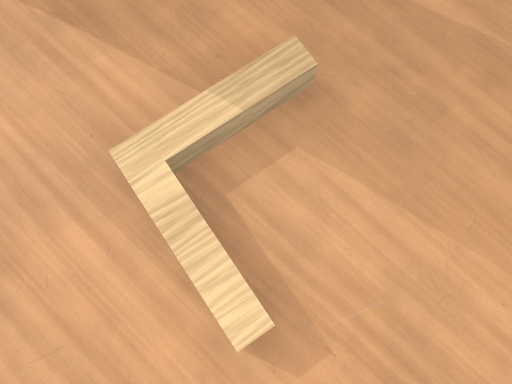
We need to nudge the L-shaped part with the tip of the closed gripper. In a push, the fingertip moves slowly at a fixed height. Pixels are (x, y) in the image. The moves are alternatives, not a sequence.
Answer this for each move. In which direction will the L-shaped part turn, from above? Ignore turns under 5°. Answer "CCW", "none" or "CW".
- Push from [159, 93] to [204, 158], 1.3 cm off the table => none
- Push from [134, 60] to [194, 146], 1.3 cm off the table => none
